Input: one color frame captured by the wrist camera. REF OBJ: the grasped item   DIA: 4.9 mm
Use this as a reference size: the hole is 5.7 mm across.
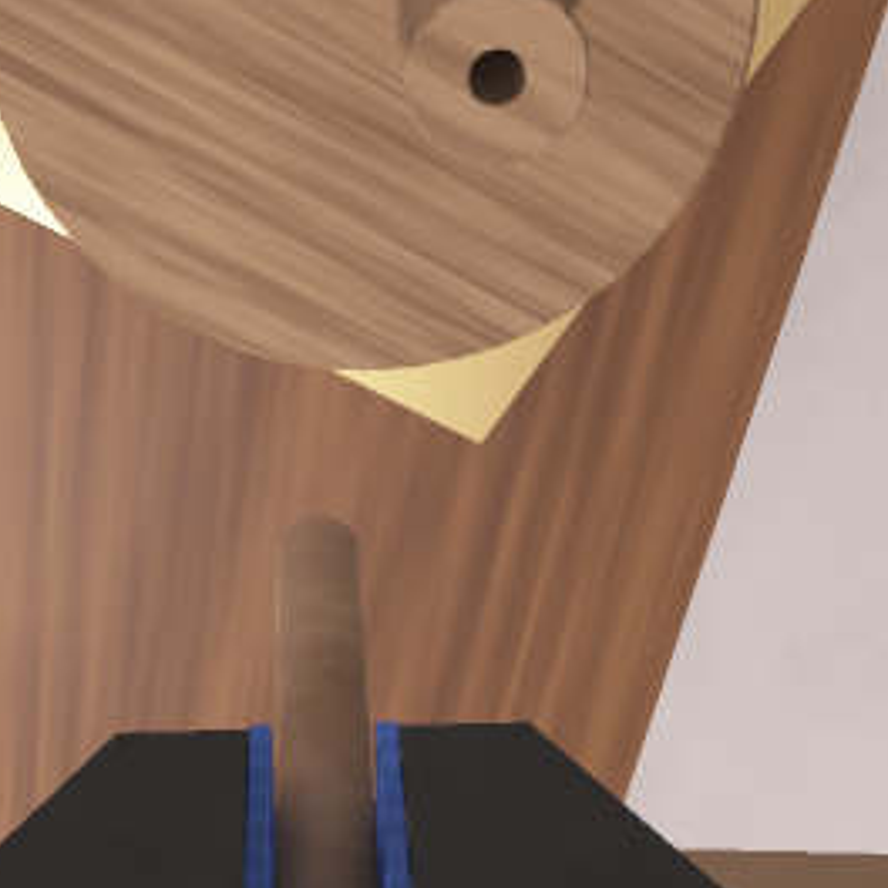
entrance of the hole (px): [497, 77]
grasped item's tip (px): [317, 549]
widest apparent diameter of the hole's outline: 59 px
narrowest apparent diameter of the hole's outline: 54 px
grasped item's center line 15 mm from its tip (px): [322, 714]
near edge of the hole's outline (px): [494, 49]
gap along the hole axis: 77 mm
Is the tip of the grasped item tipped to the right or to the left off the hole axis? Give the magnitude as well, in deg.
0 deg
